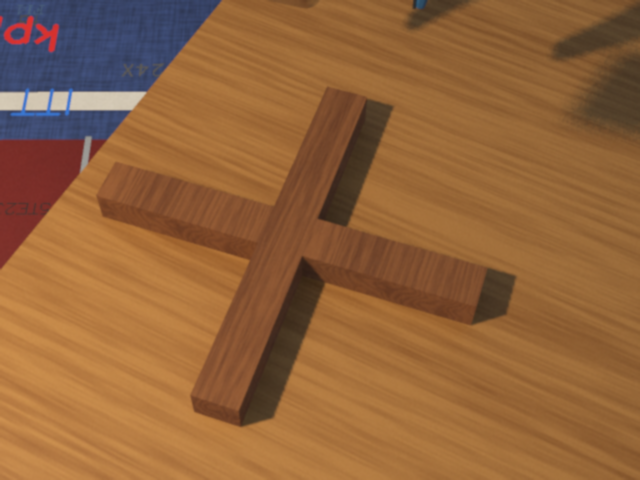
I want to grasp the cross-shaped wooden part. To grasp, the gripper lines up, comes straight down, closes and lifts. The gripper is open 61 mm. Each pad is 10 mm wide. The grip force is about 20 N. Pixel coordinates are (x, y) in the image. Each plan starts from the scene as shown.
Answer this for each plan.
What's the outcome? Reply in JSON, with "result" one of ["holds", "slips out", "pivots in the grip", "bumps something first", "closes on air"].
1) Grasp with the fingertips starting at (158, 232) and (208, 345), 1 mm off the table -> {"result": "bumps something first"}
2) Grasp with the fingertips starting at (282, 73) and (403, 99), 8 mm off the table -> {"result": "closes on air"}
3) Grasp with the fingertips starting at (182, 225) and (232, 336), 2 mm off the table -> {"result": "bumps something first"}
